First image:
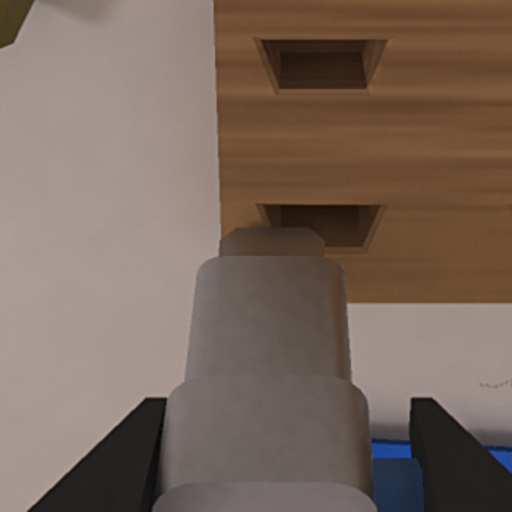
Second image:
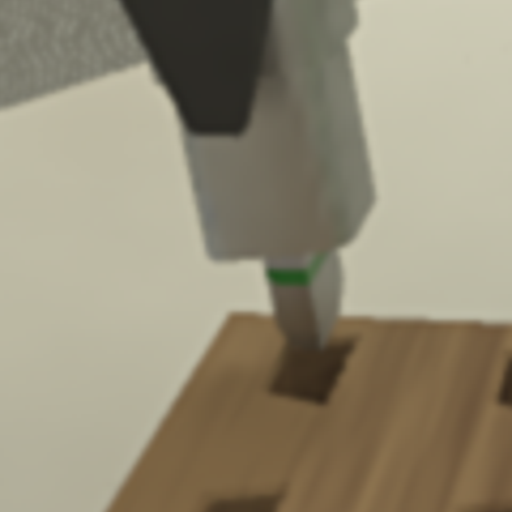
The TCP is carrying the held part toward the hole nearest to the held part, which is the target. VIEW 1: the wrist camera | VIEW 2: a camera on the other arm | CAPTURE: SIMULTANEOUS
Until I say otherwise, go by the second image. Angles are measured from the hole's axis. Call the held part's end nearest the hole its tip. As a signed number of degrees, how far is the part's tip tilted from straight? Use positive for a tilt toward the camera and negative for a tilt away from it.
+2°

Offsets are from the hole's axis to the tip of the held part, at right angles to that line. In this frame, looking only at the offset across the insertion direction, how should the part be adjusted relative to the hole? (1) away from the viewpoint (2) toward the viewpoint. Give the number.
2

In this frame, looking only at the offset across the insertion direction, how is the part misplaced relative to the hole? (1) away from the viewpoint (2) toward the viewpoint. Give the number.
1

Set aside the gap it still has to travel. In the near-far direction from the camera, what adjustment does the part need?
Move it nearer the camera.

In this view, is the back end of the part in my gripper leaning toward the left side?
Yes

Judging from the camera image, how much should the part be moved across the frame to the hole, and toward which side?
1.1 mm toward the left
